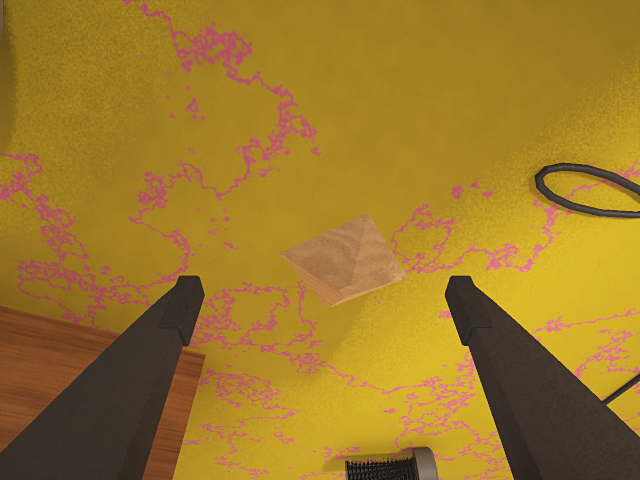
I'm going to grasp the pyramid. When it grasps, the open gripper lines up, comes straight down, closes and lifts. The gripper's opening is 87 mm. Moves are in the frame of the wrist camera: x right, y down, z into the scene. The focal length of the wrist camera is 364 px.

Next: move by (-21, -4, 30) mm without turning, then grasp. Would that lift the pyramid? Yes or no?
No

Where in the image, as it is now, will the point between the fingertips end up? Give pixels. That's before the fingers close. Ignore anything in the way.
(275, 266)
